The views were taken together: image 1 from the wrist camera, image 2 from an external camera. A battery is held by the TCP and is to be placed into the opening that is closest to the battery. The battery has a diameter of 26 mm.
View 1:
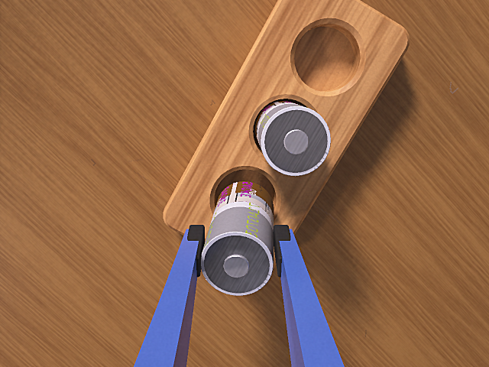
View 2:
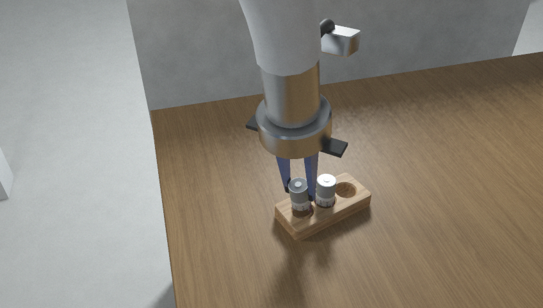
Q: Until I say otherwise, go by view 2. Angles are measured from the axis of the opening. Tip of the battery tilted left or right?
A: Right
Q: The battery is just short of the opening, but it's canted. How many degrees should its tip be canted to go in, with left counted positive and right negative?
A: +8°
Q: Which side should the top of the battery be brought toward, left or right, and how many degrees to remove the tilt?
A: Right, 8°
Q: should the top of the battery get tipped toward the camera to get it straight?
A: no
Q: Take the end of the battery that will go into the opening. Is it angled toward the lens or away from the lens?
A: Away from the lens
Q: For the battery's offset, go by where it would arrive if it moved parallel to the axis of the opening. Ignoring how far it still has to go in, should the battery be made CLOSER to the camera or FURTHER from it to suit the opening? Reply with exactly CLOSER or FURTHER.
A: FURTHER
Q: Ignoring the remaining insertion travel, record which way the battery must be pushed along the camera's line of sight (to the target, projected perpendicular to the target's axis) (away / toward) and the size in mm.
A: Away, 2 mm
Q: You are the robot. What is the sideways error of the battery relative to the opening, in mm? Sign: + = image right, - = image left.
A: -1 mm
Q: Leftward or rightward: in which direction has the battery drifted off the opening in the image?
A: Leftward
